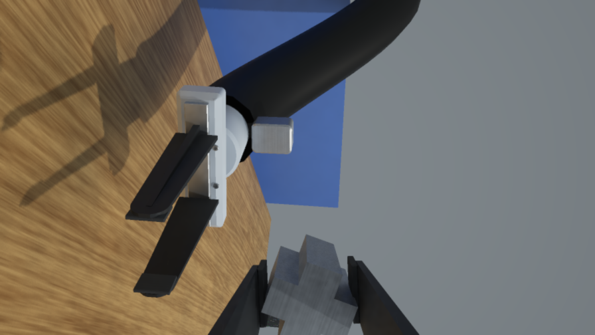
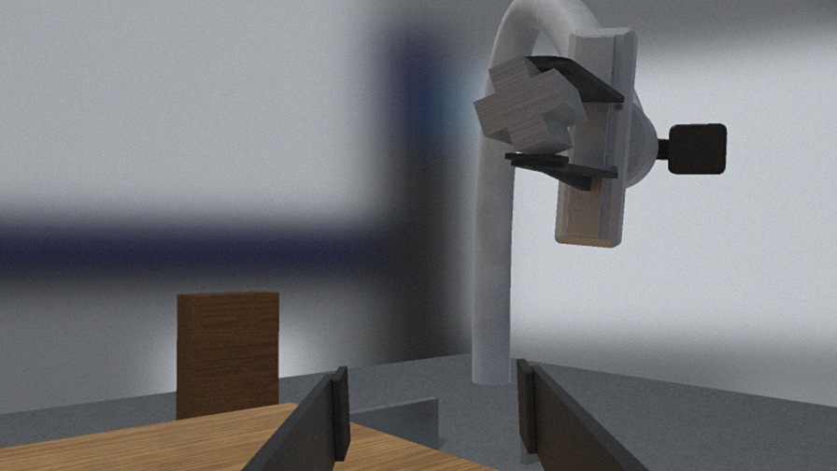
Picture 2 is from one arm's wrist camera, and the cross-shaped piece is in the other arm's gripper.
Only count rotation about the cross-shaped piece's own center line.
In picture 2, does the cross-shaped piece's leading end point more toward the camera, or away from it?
toward
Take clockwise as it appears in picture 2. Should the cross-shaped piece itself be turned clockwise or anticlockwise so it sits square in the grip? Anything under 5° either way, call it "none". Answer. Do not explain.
clockwise
